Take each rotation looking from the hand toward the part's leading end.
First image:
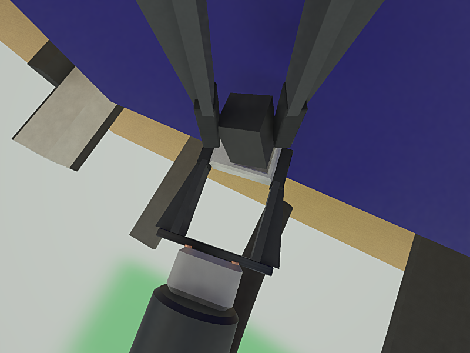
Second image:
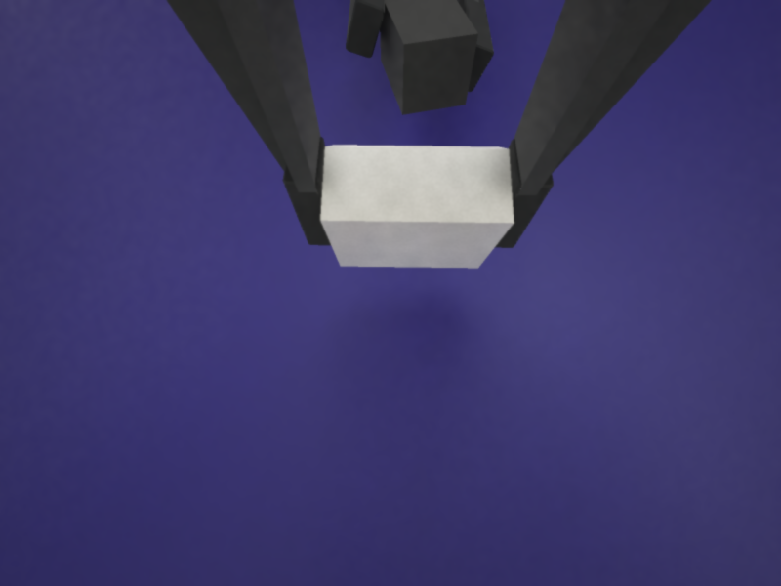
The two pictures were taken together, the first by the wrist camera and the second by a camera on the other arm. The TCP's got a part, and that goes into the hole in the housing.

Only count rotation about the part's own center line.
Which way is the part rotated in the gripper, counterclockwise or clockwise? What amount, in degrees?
Clockwise, 19 degrees
